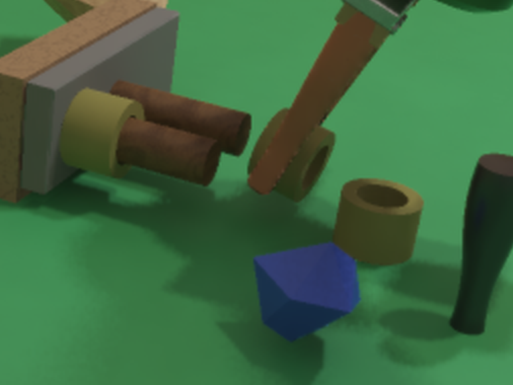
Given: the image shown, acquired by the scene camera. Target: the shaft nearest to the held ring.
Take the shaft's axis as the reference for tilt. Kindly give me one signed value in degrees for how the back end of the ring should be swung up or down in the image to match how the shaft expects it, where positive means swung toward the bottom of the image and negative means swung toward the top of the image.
-13°
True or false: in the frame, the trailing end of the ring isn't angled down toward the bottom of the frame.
False
